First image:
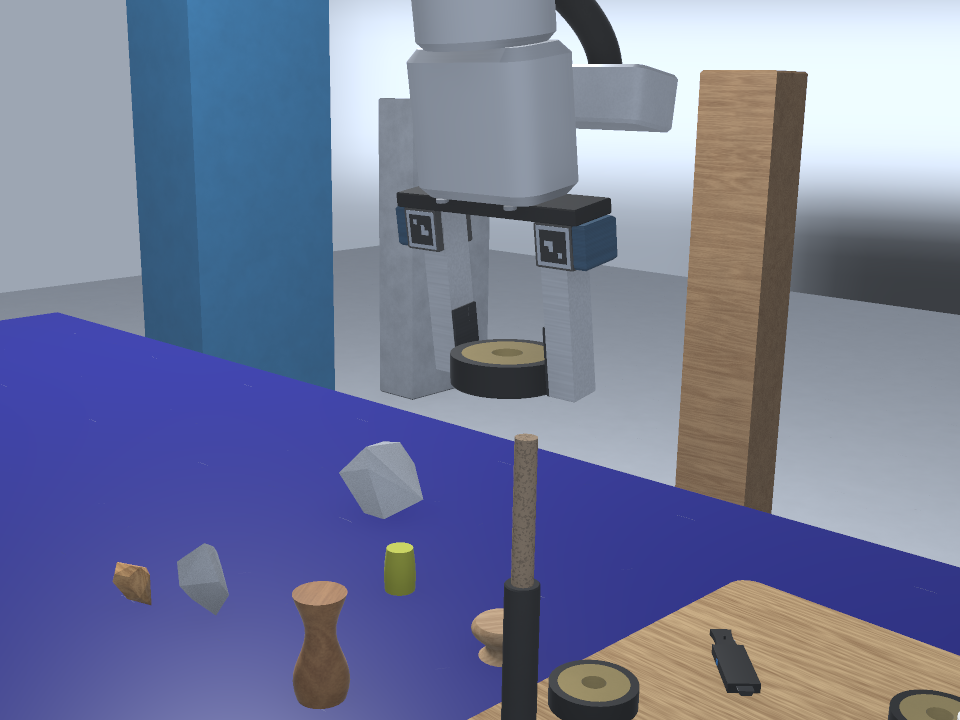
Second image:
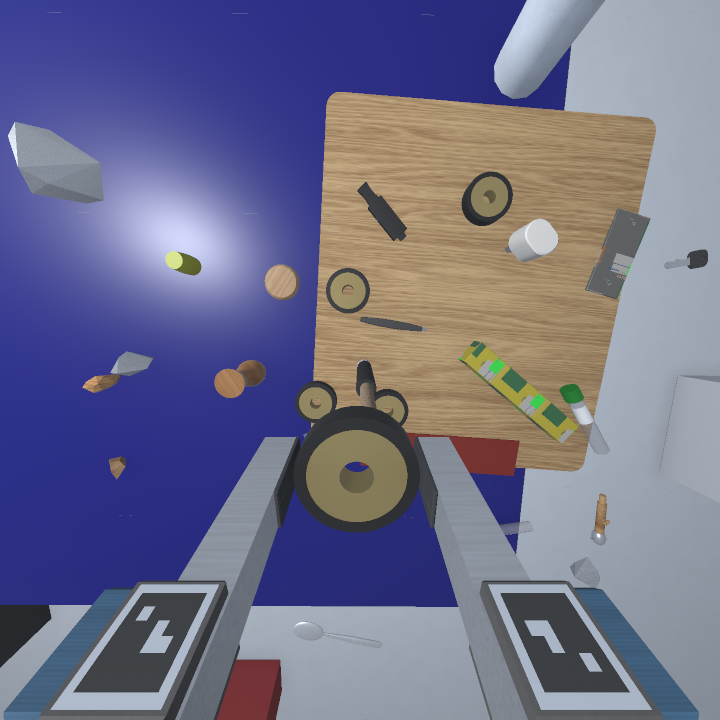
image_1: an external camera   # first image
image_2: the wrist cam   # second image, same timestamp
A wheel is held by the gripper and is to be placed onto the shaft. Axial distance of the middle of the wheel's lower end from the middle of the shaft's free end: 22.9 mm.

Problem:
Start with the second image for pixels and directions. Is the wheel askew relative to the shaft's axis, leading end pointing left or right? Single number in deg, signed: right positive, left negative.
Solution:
0
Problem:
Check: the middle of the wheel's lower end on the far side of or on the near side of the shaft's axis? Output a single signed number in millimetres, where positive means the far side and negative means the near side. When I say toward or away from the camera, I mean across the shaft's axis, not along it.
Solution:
6
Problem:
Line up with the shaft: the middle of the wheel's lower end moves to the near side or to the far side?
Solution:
Near side
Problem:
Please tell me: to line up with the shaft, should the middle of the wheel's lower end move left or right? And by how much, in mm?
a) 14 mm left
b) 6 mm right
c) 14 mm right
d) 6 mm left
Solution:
b
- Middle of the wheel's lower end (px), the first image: (507, 383)
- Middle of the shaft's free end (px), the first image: (526, 437)
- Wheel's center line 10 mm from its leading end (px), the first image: (507, 359)
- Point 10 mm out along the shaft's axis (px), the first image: (526, 413)
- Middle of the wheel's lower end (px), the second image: (357, 458)
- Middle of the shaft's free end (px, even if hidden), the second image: (369, 422)
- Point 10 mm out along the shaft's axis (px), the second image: (370, 431)
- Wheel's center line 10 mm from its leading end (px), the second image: (356, 472)
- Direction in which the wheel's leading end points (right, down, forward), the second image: [0.00, -0.17, 0.99]
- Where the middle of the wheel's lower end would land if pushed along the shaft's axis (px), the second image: (357, 434)
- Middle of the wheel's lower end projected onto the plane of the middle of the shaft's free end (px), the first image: (505, 437)
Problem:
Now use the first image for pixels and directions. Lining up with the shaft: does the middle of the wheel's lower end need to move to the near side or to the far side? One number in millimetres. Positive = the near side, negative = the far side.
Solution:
-1
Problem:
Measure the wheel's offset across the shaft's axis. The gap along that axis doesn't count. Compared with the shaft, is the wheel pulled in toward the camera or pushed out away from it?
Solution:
Pulled in
